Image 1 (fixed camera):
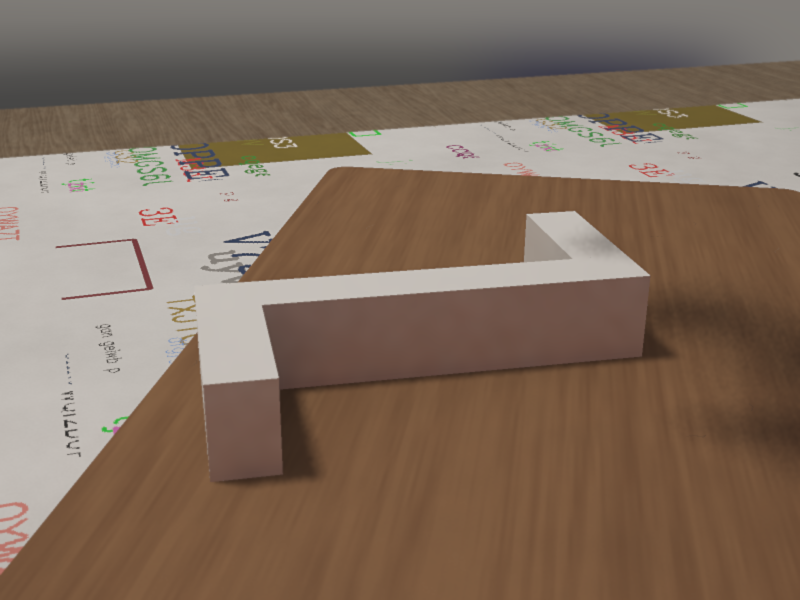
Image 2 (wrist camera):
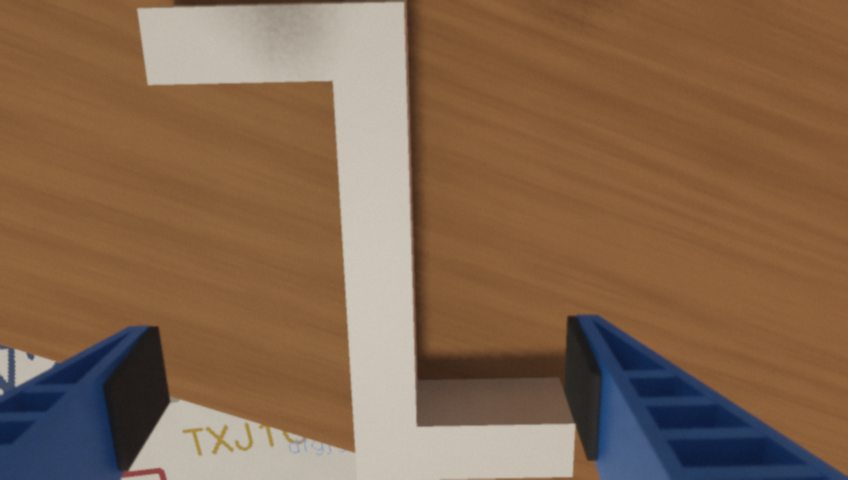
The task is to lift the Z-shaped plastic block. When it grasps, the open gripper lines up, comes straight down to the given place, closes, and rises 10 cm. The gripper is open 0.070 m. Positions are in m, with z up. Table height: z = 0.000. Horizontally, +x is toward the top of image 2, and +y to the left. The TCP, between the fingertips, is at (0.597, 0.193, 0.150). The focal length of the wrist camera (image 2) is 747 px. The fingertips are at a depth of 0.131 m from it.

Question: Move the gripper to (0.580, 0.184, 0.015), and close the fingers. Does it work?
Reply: Yes

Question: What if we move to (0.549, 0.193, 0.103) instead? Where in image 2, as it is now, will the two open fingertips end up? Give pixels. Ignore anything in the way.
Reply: (246, 446) and (521, 439)

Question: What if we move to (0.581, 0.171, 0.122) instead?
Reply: (317, 369) and (640, 361)

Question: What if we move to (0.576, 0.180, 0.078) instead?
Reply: (307, 308) and (562, 301)

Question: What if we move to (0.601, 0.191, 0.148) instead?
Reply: (178, 342) and (578, 332)

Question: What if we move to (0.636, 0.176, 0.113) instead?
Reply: (290, 109) and (632, 99)

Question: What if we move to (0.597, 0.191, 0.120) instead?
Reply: (222, 298) and (553, 290)
